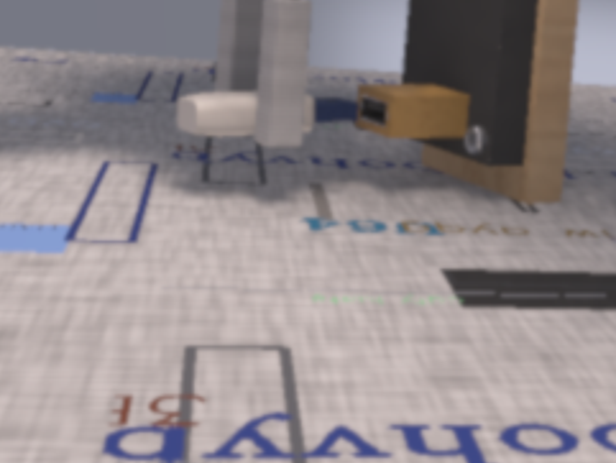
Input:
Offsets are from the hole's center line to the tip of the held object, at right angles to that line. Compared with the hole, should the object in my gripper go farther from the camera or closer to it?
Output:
It should go closer to the camera.
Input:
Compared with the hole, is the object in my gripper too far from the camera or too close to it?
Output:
It's too far from the camera.
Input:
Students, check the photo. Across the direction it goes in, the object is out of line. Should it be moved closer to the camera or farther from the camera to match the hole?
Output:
Closer
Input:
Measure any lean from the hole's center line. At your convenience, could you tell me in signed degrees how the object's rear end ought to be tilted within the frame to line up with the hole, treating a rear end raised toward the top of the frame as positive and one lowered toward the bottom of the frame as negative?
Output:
+2°
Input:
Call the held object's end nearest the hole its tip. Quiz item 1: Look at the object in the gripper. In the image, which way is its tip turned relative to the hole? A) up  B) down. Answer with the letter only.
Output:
A
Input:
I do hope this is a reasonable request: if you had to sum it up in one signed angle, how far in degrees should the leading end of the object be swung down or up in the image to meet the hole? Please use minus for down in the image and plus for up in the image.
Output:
-2°
